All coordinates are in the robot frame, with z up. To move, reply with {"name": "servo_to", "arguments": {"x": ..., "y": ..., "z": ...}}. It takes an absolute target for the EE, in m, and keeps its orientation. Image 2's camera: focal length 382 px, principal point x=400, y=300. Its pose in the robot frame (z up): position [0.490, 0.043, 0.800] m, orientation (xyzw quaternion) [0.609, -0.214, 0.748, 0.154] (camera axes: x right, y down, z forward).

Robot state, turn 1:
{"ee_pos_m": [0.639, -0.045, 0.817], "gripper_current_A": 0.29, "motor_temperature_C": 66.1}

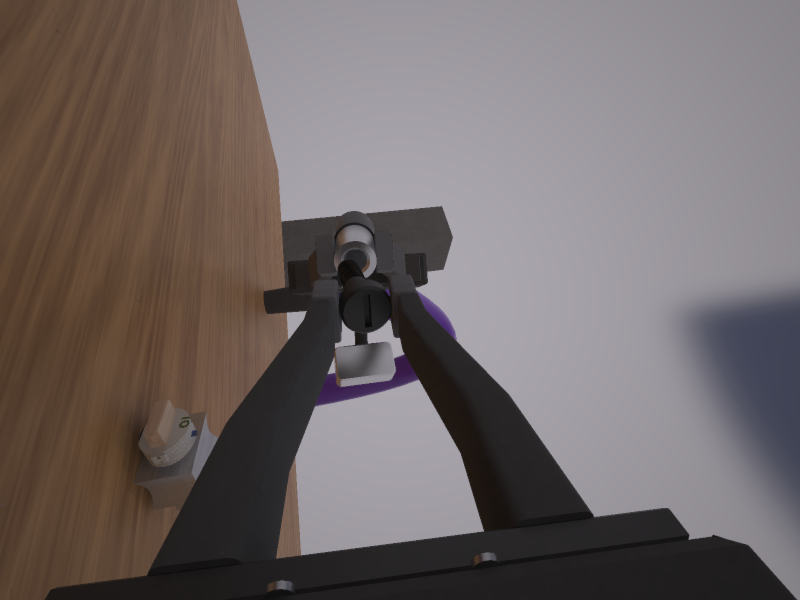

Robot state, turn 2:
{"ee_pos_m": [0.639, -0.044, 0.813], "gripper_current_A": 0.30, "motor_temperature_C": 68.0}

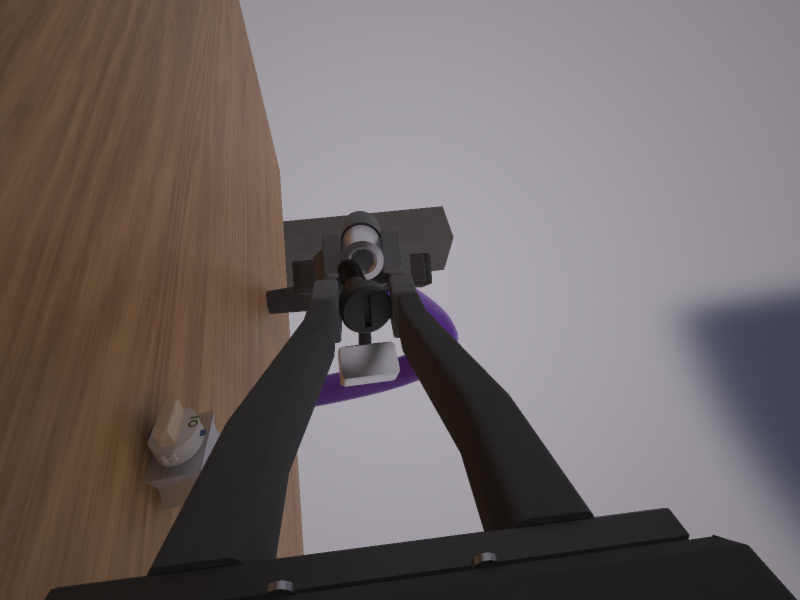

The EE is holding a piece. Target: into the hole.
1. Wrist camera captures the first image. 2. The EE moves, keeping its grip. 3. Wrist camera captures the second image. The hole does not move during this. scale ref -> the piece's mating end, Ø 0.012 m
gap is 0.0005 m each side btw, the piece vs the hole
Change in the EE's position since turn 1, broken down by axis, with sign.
[0.000, 0.001, -0.004]
